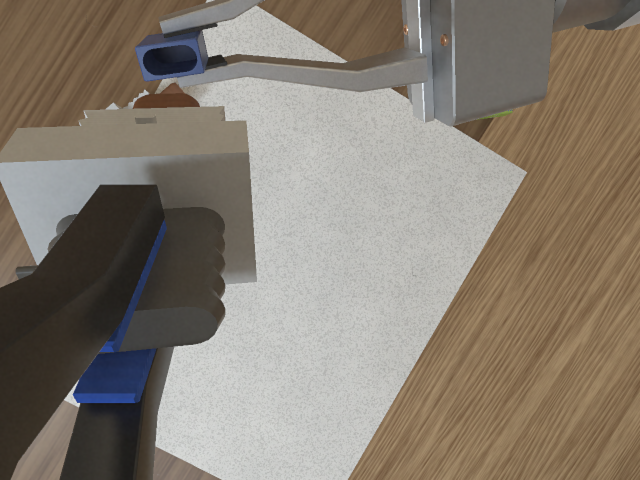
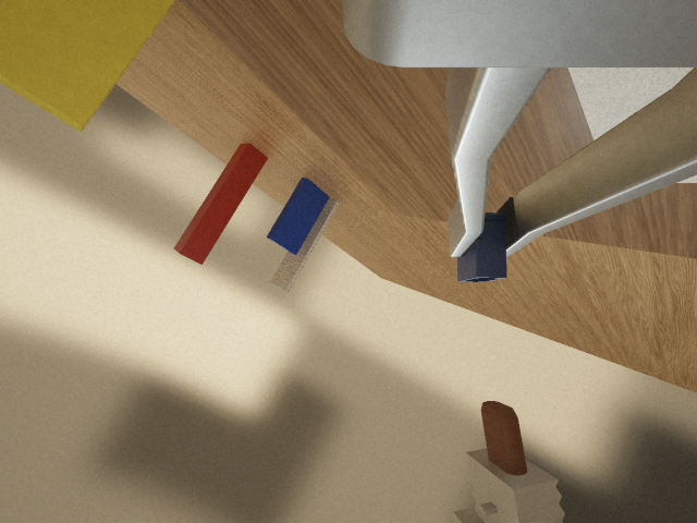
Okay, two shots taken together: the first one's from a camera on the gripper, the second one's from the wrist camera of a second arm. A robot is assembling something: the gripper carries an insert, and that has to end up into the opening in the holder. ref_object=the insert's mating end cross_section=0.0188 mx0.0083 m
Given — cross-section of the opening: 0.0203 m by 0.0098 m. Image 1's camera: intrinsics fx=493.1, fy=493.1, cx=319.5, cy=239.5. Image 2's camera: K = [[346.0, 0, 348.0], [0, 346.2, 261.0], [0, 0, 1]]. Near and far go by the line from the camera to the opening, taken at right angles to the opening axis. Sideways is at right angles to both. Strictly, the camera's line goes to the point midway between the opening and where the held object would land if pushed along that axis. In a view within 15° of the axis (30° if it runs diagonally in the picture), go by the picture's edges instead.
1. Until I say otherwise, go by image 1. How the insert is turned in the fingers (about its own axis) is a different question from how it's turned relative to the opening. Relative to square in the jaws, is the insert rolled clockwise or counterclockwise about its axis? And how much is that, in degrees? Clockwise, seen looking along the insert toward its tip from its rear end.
2 deg clockwise
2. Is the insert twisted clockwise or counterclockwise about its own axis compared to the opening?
clockwise
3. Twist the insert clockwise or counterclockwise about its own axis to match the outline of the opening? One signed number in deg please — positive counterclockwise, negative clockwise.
+7
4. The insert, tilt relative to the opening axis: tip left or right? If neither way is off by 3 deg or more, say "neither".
neither
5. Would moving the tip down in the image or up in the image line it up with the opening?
up
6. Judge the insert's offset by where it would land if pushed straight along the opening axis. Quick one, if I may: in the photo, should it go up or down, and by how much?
Up, 2.7 mm
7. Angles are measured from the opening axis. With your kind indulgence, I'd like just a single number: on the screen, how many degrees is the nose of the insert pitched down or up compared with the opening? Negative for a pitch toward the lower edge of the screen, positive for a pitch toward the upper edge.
+8°
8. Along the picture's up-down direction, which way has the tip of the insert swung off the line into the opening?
Upward
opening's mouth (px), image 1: [170, 60]
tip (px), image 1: [168, 104]
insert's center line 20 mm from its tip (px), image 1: [161, 136]
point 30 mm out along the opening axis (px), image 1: [158, 79]
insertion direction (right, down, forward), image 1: [-0.13, -0.51, 0.85]
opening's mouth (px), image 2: [480, 280]
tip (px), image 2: [497, 405]
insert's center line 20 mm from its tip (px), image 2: [506, 458]
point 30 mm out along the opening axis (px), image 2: [482, 350]
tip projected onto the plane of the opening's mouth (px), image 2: [492, 279]
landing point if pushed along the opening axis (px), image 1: [185, 67]
